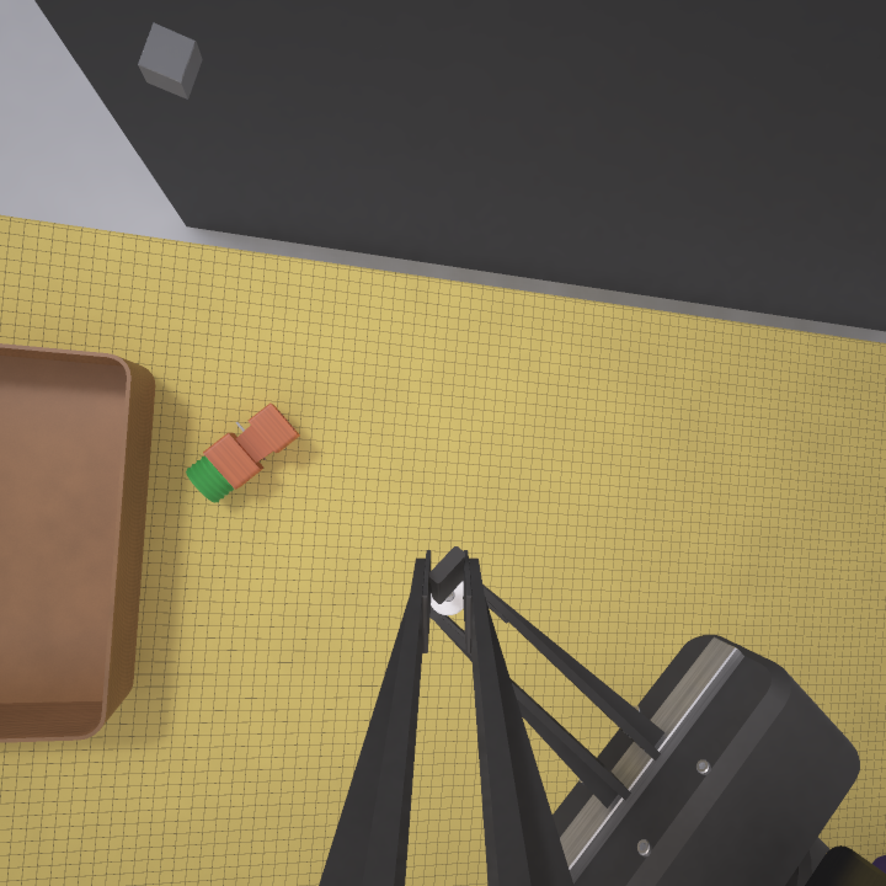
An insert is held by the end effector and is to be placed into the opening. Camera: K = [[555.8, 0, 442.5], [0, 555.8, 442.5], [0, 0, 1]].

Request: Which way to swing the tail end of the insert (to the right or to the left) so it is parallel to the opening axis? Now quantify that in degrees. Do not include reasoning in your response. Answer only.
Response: 0°
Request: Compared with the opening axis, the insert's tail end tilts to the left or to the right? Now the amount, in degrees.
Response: 0°
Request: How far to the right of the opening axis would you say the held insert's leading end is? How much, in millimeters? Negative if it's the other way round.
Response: 0
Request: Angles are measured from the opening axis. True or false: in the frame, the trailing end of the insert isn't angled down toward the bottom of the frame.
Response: True
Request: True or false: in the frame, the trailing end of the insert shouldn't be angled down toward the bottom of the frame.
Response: False
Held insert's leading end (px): (447, 595)
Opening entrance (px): (448, 594)
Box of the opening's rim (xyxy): [441, 588, 454, 601]
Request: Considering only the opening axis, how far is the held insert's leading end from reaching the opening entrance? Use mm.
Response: Unclear from nearly end-on: probably 0 to 11 mm. A look from the side would settle it.
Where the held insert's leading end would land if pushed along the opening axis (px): (447, 594)
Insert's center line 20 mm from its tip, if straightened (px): (447, 597)
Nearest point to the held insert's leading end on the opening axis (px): (448, 595)
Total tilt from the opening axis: 14°
